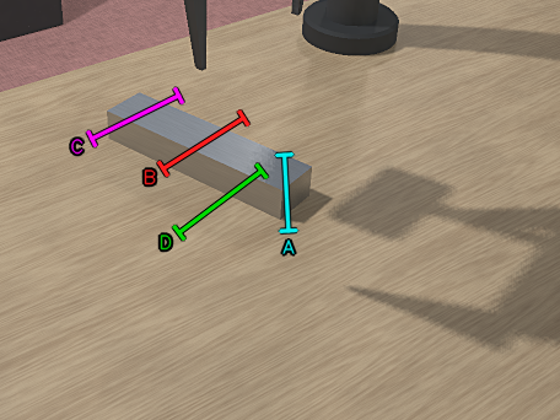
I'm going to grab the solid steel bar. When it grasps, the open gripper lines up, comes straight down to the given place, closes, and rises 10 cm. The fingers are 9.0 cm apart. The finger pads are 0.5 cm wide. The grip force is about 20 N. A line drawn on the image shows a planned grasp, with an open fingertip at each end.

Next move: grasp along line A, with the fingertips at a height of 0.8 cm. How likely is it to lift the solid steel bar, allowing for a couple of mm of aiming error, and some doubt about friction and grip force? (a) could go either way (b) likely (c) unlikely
c
